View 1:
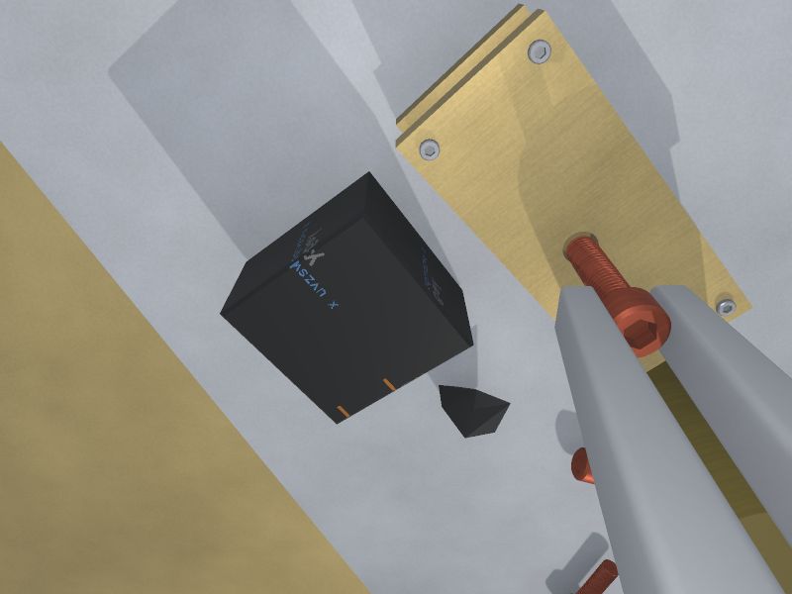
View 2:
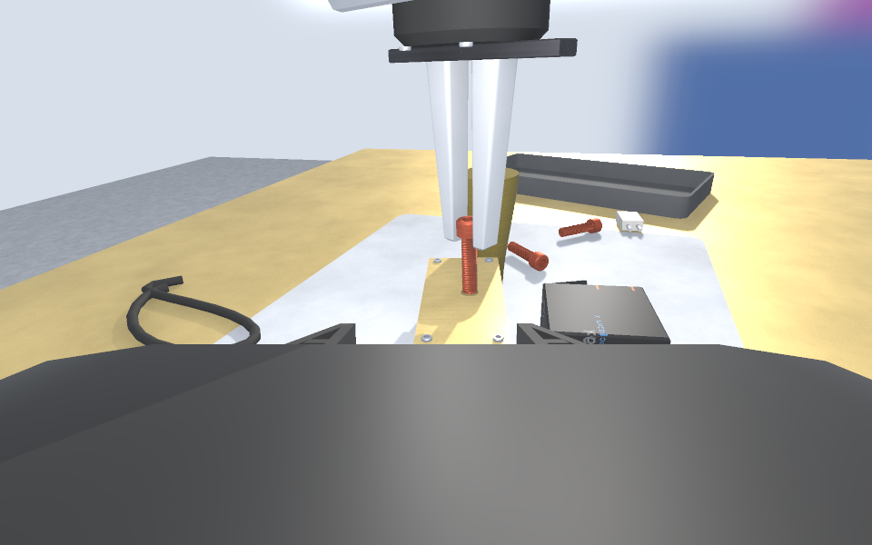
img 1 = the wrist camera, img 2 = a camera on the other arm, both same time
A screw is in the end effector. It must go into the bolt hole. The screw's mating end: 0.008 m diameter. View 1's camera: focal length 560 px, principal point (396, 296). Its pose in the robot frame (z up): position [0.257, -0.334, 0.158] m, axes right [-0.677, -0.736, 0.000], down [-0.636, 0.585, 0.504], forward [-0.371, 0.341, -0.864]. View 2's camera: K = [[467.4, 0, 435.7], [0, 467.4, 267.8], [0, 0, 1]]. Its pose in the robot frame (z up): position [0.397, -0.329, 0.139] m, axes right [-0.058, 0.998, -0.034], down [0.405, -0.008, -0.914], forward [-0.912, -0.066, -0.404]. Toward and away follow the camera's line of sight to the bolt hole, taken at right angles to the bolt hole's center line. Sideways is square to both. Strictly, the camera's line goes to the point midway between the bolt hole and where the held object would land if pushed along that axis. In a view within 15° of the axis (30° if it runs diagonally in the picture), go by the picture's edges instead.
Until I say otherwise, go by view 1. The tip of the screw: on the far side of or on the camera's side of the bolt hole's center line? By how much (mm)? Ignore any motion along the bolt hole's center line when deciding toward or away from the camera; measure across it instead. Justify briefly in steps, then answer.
View 1: tip at (581, 249), bolt hole at (580, 247)
View 2: tip at (469, 290), bolt hole at (469, 292)
Let g be the gap along the axis, d the offset away from view 1's camera, and s the offset to the right in view 1
s ≈ -0.1 mm
In view 1 it looks 0.5 mm out along the axis: 0.51 g + 0.86 d = 0.5
In view 2 it looks 0.7 mm out along the axis: 0.89 g + 0.45 d + 0.04 s = 0.7
Solving: g = 0.7 mm, d = 0.2 mm
Answer: 0.2 mm to the far side

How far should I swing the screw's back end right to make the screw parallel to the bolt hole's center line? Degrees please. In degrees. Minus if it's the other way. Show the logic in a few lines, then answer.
Tip at (581, 249)
30 mm back along its center line: (623, 310)
If it were straight, that would be at (622, 312)
The difference has a component of 1.4 px right
At about 5.1 px/mm, that's 1.4 / 5.1 = 0.3 mm
Its back end leans asin(0.3 / 30) = 1° that way, so its tip points left
Answer: -1

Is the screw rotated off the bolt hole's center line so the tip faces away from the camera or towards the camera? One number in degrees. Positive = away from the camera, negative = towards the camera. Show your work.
Tip at (581, 249)
30 mm back along its center line: (623, 310)
If it were straight, that would be at (622, 312)
The difference has a component of 0.7 px towards the camera
At about 3.92 px/mm, that's 0.7 / 3.92 = 0.2 mm
Its back end leans asin(0.2 / 30) = 0° that way
Answer: 0

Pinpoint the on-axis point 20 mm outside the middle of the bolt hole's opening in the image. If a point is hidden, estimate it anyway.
(606, 286)

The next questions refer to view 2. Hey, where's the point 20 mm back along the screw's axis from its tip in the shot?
(469, 255)

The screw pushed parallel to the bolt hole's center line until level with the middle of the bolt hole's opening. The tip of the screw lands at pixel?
(469, 292)

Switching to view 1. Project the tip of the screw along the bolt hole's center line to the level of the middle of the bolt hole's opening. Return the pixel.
(580, 248)
